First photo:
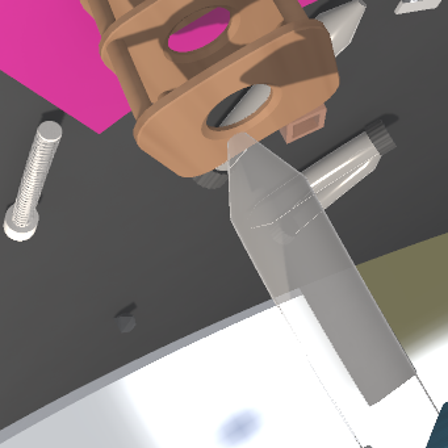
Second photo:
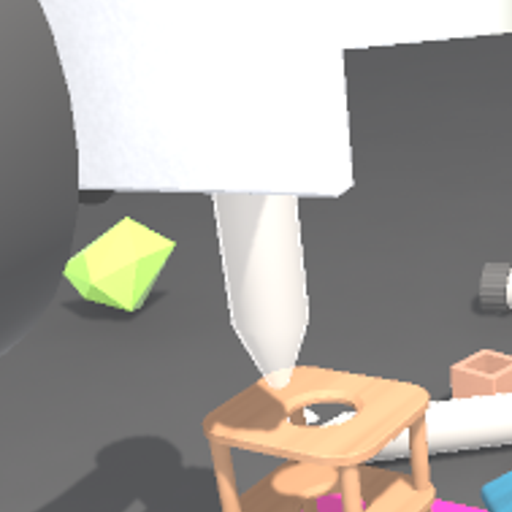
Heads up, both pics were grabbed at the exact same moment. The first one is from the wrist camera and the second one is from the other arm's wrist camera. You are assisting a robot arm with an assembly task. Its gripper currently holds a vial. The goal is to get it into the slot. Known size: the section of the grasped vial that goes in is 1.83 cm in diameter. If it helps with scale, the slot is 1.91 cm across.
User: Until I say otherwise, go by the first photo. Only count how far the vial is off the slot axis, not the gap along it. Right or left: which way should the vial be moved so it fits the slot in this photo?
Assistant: right
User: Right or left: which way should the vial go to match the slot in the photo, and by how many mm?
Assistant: Right, 3.9 mm
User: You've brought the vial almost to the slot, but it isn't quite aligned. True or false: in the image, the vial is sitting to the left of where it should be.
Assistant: True
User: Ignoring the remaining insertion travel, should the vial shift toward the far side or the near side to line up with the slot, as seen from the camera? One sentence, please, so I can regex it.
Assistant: It should shift toward the far side.
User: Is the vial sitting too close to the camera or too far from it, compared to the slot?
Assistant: Too close
